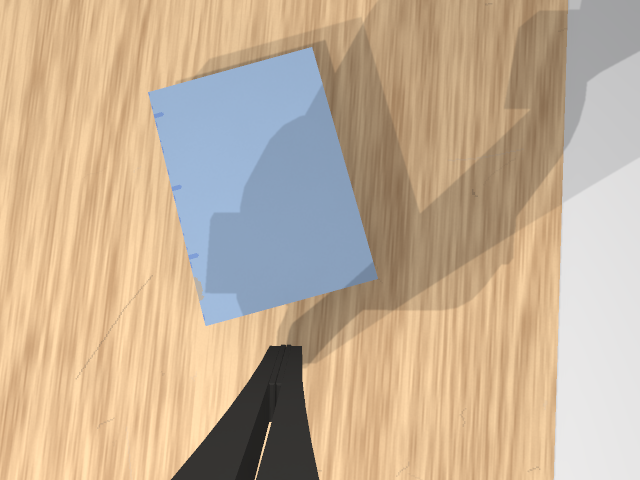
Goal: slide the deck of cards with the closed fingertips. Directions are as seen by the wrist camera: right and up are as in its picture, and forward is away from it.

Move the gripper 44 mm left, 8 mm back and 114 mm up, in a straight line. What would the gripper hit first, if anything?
The deck of cards

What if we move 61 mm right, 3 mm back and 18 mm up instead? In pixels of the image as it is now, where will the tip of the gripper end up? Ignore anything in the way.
(463, 310)
